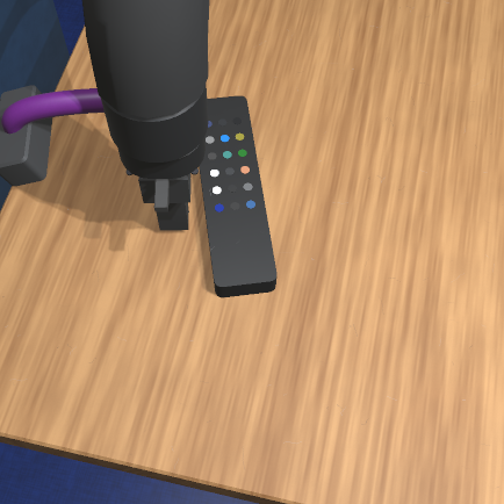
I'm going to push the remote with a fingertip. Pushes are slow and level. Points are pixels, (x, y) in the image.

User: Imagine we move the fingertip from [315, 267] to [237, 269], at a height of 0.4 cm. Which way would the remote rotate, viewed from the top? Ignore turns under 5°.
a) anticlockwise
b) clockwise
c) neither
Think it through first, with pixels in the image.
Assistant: In the image, it goes mostly left.
The center of mass is at [231, 190].
The push's line passes below the center of mass.
Pushing left, below the center of mass, turns it clockwise.
Answer: b
